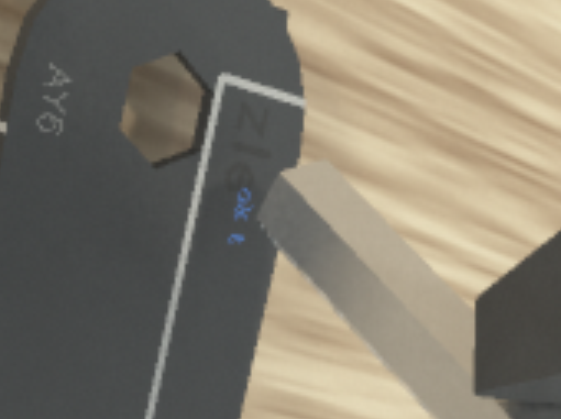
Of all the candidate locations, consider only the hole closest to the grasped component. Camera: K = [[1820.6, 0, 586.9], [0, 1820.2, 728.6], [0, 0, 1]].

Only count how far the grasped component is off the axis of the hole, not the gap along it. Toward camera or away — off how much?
9.4 mm away from the camera.
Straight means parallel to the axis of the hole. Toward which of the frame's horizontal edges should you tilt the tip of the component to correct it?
Toward the bottom edge
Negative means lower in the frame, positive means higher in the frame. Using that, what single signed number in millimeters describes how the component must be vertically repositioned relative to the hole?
+4.1 mm
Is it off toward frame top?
No
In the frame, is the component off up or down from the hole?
down
